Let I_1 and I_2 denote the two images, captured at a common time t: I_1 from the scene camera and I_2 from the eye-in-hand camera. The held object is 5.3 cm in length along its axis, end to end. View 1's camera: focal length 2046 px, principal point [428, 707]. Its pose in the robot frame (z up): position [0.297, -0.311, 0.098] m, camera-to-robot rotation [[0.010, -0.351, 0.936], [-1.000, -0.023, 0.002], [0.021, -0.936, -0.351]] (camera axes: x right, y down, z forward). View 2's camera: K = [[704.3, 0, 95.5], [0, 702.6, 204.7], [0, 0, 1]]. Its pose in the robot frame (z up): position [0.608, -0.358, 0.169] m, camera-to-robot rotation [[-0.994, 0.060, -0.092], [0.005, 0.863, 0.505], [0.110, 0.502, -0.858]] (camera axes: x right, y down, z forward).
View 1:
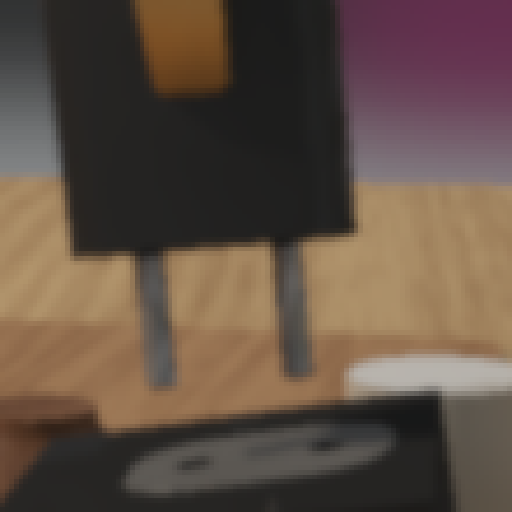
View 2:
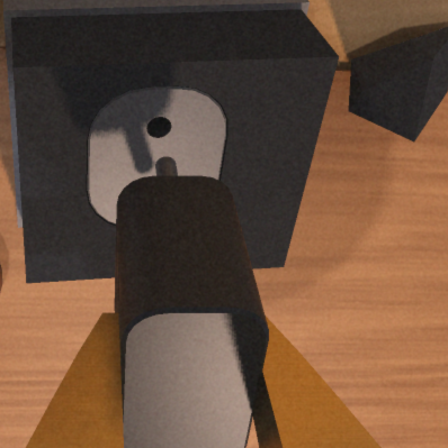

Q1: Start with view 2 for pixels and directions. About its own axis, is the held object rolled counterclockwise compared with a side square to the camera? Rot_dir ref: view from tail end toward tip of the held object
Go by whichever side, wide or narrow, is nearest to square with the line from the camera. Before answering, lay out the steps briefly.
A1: Across its tip, its midline runs from [153, 200] to [172, 200]
Square to the camera, that would run from [153, 202] to [172, 199]
So it's rolled about 9° clockwise
Answer: no
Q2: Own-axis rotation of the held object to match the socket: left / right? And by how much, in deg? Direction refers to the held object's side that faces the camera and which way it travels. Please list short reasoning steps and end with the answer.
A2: Across its tip, its midline runs from [153, 200] to [172, 200]
Matched to the socket, that would run from [153, 200] to [172, 201]
So it's rolled about 1° left
Answer: right, 1°
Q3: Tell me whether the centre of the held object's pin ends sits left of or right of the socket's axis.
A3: left
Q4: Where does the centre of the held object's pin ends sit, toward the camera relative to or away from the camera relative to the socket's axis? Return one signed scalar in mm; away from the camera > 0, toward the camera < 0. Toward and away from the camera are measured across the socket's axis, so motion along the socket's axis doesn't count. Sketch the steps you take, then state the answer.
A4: View 2: tip at [162, 200], socket at [155, 162]
View 1: tip at [230, 382], socket at [260, 455]
Let g be the gap along the axis, d the offset away from view 2's camera, and s the offset to the right in view 2
s ≈ -0.9 mm
In view 2 it looks 8.3 mm out along the axis: 0.61 g + 0.79 d = 8.3
In view 1 it looks 10.5 mm out along the axis: 0.98 g - 0.04 d - 0.21 s = 10.5
Solving: g = 10.6 mm, d = 2.3 mm
Answer: 2.3
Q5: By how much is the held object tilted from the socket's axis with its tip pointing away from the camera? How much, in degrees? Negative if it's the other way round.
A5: 5
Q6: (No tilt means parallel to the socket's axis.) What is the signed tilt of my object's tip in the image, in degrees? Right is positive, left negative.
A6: 5°
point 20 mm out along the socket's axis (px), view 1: [236, 314]
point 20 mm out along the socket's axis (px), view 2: [172, 219]
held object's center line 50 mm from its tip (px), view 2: [187, 384]
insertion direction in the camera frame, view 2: [-0.11, -0.63, 0.77]
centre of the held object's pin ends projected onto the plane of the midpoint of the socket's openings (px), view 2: [154, 171]
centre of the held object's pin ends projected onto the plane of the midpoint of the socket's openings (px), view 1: [243, 457]
